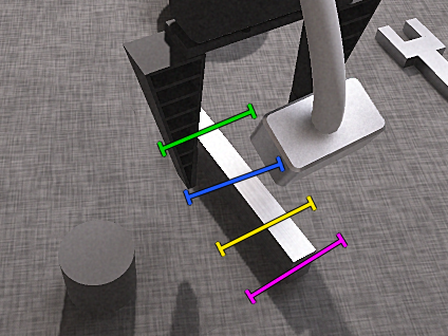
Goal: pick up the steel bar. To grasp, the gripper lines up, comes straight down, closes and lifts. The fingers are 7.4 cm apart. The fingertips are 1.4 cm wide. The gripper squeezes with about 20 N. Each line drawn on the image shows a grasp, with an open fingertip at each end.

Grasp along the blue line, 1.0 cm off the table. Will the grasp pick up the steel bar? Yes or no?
Yes
